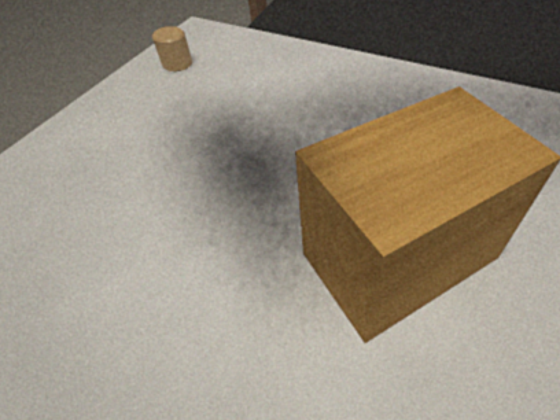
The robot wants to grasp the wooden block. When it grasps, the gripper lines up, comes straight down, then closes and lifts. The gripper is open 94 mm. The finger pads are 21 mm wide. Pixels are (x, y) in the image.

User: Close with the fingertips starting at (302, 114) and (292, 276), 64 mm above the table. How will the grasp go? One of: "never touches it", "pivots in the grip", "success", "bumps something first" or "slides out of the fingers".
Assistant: slides out of the fingers
